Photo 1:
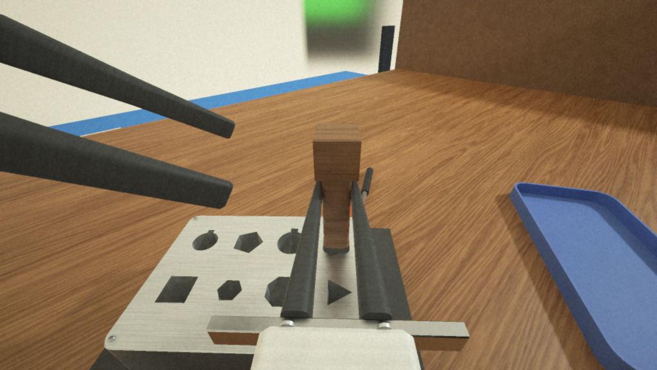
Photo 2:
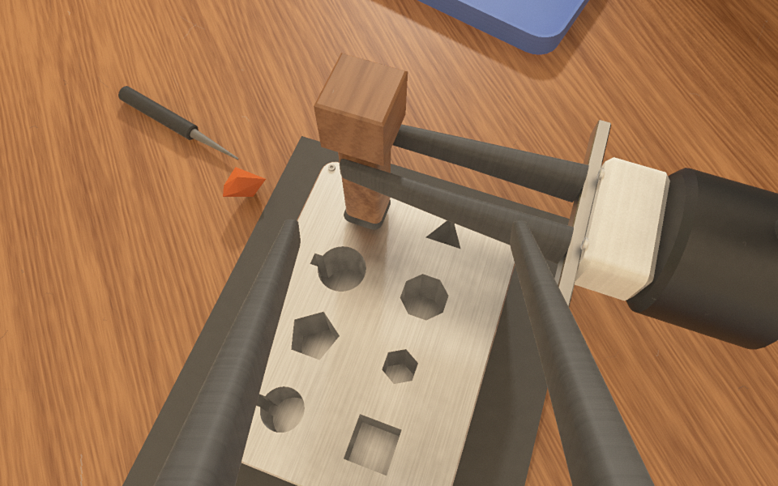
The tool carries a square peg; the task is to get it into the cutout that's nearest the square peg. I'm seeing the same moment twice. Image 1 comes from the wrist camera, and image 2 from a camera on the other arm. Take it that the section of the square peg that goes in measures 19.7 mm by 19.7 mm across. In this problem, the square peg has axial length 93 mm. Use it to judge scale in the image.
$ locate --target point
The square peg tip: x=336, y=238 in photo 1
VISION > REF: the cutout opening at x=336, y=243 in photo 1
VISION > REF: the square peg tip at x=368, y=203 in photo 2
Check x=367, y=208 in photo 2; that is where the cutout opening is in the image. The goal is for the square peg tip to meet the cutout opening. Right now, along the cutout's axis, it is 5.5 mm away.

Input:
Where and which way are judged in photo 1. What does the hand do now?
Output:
It's lined up and straight, so push it straight in.
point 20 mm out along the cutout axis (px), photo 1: x=336, y=225
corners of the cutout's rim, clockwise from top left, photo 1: x=323, y=233, x=348, y=233, x=349, y=253, x=322, y=253
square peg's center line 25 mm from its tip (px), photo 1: x=336, y=215
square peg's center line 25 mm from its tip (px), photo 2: x=366, y=179
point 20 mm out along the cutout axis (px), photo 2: x=366, y=190
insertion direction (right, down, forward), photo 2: [0.00, 0.42, 0.91]
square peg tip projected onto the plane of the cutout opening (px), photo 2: x=368, y=208
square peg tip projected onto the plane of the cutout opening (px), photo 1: x=336, y=243
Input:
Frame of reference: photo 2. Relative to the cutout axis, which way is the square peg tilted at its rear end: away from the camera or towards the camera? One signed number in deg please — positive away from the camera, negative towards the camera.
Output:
0
